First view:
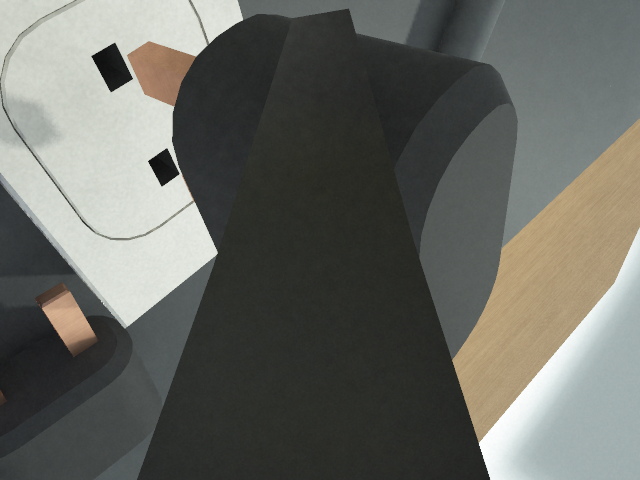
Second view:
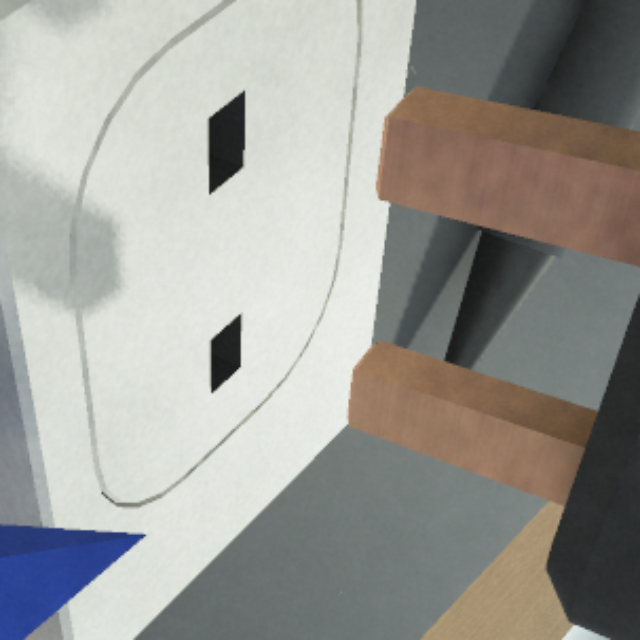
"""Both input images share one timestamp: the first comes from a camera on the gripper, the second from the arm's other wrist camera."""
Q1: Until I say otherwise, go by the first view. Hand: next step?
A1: Tilt the held charger's back end 6° toward the bottom of the picture and 3° to the near side, pivoting on its tip. Move the held charger 1.8 mm toward the bottom of the picture and 3.9 mm to the far side. Then guide it straight in.
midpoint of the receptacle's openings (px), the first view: [140, 122]
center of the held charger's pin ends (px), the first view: [171, 129]
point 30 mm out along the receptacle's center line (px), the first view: [244, 191]
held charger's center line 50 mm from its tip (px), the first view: [456, 257]
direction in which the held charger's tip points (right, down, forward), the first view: [-0.76, -0.39, 0.52]
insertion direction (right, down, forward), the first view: [-0.68, -0.46, 0.57]
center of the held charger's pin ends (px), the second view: [372, 273]
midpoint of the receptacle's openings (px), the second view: [226, 257]
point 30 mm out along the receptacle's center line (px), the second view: [580, 405]
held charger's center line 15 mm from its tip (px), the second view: [583, 335]
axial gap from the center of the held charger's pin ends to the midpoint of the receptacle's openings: 13.4 mm
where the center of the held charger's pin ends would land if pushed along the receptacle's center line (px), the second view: [225, 216]
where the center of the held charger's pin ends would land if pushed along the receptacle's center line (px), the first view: [129, 102]
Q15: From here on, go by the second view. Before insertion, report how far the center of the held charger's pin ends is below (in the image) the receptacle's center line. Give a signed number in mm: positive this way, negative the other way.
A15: -3.1
